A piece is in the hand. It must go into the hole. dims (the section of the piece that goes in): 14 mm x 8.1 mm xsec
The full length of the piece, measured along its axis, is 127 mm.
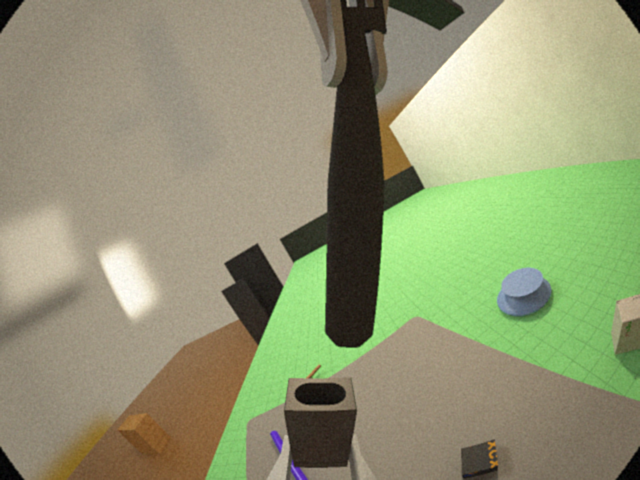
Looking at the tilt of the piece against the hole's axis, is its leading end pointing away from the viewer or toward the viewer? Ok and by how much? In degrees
0.8° away
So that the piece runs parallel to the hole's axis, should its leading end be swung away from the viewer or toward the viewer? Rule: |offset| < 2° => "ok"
ok
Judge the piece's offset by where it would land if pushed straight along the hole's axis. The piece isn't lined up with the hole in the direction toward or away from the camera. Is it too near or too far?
Too far
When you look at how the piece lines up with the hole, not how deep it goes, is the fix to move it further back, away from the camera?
No
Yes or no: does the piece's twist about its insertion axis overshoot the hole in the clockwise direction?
Yes
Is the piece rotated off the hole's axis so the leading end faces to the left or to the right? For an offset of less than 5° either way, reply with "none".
none
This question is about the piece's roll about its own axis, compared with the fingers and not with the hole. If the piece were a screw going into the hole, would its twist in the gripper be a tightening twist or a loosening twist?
It would be a tightening twist of 24.3 degrees.
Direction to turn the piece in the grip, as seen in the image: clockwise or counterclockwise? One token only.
counterclockwise
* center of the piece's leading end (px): (348, 342)
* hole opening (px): (320, 393)
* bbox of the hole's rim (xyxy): [294, 382, 346, 405]
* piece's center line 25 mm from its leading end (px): (353, 261)
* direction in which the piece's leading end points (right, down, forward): [-0.01, 0.98, 0.19]
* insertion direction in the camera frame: [0.00, 0.98, 0.18]
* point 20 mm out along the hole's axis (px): (320, 343)
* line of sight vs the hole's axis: 42.5°
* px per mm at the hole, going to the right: 3.2
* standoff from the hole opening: 16.7 mm
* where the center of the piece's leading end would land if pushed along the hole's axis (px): (345, 382)
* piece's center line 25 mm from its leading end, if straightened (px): (352, 261)
